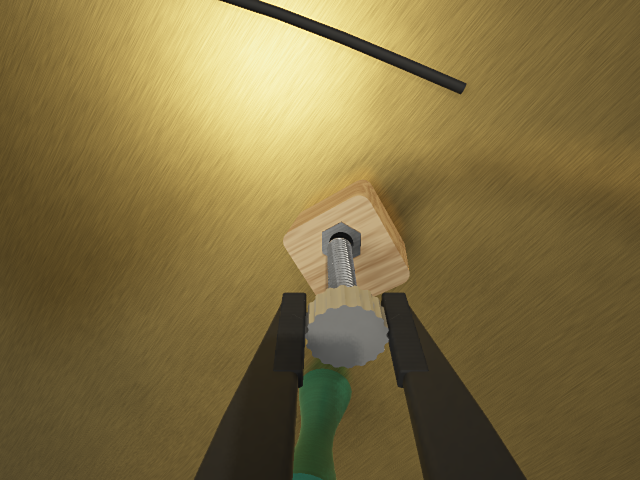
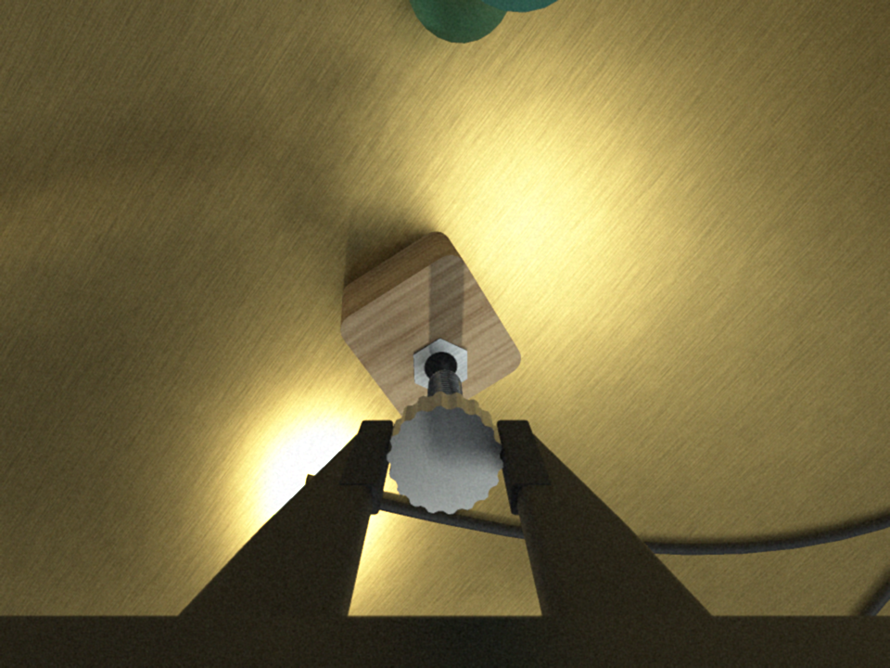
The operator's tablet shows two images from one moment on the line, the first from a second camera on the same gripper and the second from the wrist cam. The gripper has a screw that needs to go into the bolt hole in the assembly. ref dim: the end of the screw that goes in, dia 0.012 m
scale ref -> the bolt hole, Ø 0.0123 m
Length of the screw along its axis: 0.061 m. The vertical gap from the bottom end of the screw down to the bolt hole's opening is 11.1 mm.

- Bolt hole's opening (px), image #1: [341, 243]
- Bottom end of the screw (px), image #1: [339, 248]
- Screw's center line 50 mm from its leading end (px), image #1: [345, 317]
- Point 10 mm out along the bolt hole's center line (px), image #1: [339, 250]
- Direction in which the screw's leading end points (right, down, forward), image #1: [0.00, -0.49, 0.87]
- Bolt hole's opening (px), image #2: [440, 367]
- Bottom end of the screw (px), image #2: [445, 385]
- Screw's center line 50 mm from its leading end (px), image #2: [445, 443]
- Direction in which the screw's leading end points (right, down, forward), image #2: [0.00, -0.22, 0.97]
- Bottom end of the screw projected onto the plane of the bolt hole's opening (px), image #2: [440, 371]
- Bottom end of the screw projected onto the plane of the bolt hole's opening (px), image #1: [341, 240]
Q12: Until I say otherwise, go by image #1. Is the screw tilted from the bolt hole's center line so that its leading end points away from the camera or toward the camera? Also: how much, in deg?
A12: Toward, 7.2°
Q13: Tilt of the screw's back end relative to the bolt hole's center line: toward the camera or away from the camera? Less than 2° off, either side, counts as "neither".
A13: Away
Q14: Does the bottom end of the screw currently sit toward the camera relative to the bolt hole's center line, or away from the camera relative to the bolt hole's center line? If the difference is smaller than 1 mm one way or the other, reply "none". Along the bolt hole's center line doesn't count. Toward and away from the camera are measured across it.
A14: Toward
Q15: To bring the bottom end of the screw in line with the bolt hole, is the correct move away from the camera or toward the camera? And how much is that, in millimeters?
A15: Away, 2 mm
